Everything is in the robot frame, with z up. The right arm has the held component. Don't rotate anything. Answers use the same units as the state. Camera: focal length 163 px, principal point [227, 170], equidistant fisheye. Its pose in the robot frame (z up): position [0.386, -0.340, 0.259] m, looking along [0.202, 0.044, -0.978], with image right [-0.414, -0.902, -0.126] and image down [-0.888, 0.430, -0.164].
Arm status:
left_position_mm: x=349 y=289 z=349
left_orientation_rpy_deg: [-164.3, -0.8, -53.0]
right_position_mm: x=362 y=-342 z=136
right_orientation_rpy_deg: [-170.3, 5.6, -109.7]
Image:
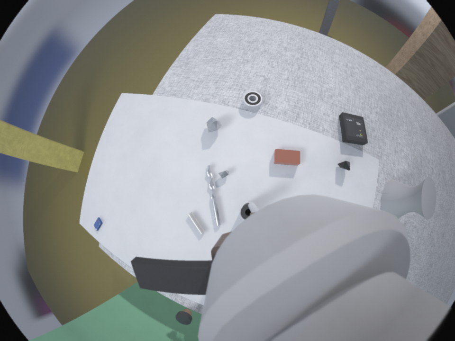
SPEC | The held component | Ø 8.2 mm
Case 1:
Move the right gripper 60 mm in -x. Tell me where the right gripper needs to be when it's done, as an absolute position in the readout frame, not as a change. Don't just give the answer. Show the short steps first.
Now at x=362 y=-342 z=136
Move by x=-60 y=0 z=0
x: 362 - 60 = 302
y: -342 + 0 = -342
z: 136 + 0 = 136
Answer: x=302 y=-342 z=136
